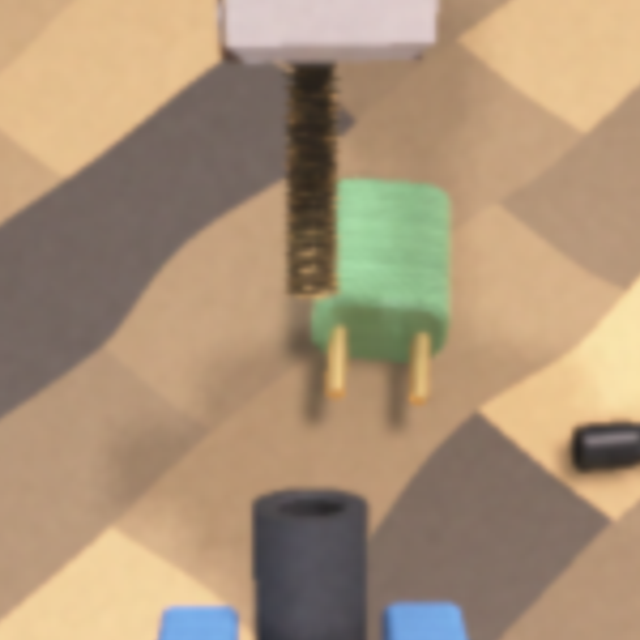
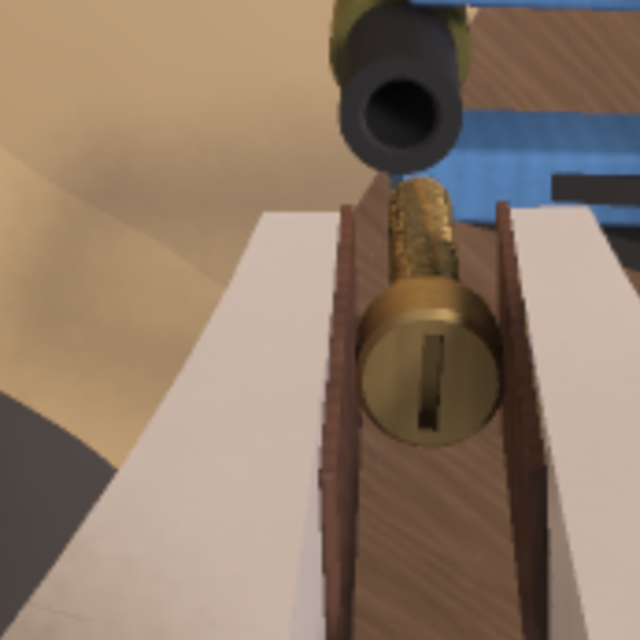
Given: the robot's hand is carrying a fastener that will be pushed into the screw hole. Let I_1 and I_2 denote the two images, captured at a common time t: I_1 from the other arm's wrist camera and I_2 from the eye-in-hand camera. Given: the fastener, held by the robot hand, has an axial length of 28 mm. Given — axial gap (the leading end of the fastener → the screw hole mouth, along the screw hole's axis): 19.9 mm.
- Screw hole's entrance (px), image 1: (309, 504)
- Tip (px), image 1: (312, 293)
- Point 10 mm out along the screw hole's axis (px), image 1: (309, 400)
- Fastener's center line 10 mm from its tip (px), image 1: (312, 175)
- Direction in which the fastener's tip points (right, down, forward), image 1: [0.01, 0.91, 0.40]
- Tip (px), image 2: (420, 204)
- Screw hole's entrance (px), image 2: (400, 116)
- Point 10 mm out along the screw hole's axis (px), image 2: (400, 158)
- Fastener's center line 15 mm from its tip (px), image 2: (425, 290)
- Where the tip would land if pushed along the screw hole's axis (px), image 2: (417, 114)
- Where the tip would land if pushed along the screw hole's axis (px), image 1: (312, 509)
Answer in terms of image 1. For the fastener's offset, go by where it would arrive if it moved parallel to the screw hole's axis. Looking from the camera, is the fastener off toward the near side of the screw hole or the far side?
Near side
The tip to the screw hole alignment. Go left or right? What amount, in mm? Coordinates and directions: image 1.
0 mm
